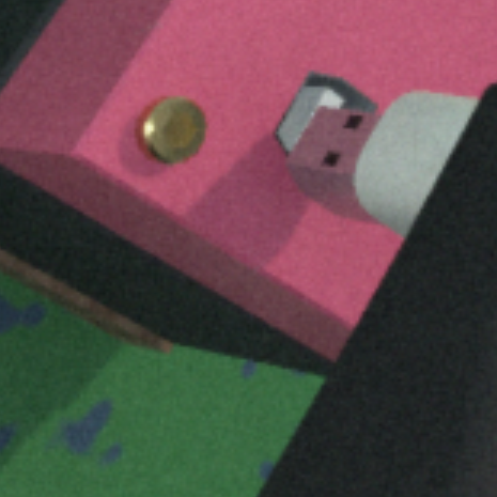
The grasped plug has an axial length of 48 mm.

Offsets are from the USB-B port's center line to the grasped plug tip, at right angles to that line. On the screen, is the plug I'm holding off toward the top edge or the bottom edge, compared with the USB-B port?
bottom
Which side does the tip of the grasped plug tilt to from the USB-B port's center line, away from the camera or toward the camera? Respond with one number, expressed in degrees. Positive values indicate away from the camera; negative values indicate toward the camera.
1
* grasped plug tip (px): (329, 154)
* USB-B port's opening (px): (323, 125)
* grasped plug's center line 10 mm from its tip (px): (405, 167)
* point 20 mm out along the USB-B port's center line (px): (484, 139)
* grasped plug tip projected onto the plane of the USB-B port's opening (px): (309, 152)
